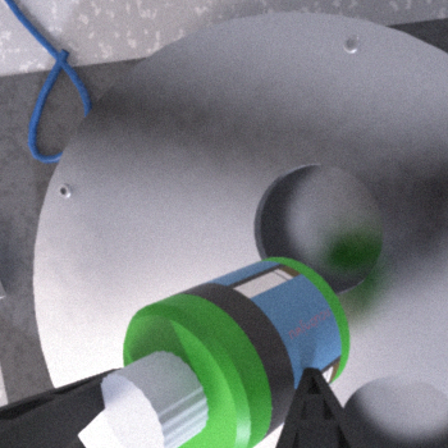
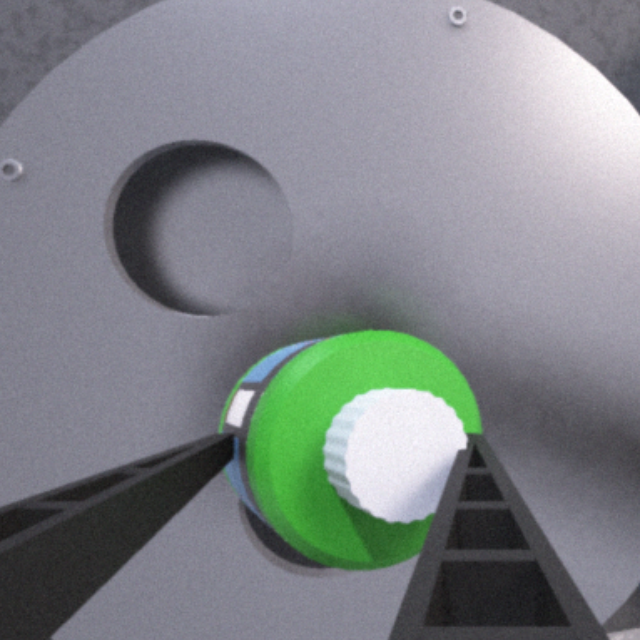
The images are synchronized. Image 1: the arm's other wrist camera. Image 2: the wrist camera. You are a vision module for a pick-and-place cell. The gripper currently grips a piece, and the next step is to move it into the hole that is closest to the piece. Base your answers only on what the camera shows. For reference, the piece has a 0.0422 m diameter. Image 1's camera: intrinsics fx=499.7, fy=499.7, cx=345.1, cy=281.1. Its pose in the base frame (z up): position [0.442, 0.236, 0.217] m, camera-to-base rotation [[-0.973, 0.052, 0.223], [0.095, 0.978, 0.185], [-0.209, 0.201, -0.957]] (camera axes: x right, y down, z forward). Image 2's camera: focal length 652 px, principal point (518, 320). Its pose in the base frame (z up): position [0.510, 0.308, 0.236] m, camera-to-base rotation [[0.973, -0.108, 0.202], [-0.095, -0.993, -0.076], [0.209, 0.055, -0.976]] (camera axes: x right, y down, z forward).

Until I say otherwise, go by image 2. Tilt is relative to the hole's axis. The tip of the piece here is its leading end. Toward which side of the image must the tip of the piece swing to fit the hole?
Right
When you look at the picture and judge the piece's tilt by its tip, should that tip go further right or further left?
The tip should go further right.
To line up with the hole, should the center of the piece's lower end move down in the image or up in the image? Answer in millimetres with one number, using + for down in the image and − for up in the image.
24.3
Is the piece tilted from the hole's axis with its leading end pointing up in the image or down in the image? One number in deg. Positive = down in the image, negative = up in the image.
7
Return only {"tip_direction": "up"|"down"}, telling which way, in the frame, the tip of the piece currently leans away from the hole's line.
{"tip_direction": "down"}
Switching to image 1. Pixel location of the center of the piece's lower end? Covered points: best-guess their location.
(294, 322)
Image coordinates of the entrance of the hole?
(316, 232)
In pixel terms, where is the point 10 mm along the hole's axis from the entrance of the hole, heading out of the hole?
(308, 235)
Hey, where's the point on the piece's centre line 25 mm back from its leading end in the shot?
(235, 357)
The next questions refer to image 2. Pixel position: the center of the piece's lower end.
(315, 432)
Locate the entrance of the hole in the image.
(327, 496)
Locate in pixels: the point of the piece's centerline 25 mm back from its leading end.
(348, 440)
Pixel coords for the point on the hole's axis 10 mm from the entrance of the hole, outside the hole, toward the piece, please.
(324, 508)
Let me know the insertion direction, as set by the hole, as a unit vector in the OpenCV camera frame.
[-0.21, -0.05, 0.98]
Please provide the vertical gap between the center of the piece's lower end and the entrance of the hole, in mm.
27.8
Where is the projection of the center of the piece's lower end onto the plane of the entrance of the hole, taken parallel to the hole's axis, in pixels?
(324, 409)
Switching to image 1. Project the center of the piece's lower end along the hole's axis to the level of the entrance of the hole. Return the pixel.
(318, 300)
